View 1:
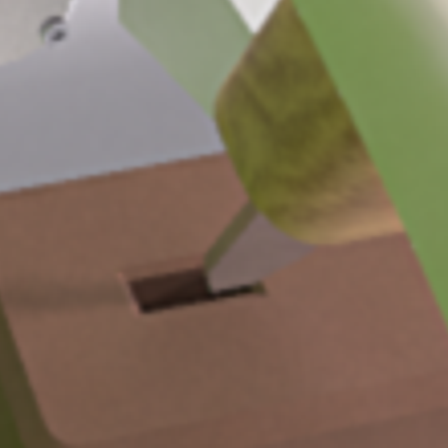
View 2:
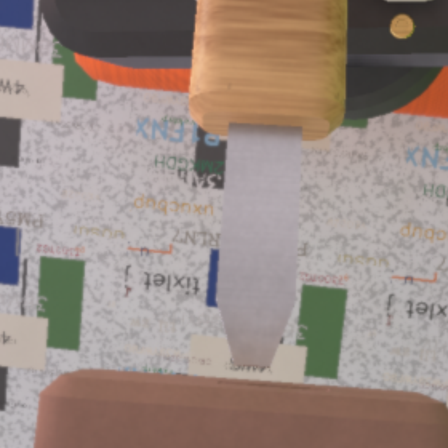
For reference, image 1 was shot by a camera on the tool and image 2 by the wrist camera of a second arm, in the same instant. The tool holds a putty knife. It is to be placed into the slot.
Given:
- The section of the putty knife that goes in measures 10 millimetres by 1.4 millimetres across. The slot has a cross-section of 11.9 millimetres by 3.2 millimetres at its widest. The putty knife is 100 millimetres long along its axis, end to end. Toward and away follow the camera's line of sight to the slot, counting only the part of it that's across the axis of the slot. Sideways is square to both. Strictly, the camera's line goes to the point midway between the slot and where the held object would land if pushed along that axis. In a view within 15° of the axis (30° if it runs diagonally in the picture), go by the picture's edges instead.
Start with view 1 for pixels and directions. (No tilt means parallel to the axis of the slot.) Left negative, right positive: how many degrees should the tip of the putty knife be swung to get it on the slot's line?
8°
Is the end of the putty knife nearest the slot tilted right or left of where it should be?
left
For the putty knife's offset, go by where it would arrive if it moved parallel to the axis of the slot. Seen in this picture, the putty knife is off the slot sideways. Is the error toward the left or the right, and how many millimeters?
Toward the right, 3 mm
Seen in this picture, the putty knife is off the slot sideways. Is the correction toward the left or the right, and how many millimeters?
Toward the left, 3 mm
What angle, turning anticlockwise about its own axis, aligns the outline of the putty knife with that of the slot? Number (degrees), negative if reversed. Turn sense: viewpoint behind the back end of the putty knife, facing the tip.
0
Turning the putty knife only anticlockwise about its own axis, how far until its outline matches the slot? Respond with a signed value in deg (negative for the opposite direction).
0
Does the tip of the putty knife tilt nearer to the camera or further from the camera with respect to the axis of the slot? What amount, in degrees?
further, 8°
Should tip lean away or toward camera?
toward
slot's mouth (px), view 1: [191, 282]
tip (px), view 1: [231, 283]
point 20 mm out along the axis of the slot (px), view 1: [228, 163]
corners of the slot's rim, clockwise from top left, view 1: [127, 276], [238, 255], [256, 288], [142, 310]
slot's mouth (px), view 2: [273, 386]
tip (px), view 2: [252, 366]
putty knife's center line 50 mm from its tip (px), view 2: [272, 7]
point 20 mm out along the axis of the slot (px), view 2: [284, 220]
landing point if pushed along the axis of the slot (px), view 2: [250, 383]
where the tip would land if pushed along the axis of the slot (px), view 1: [227, 295]
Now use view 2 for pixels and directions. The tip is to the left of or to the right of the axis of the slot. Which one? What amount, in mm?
left, 3 mm
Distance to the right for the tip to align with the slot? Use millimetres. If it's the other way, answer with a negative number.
3
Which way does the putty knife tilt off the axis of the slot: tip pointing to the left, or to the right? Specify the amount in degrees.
right, 1°
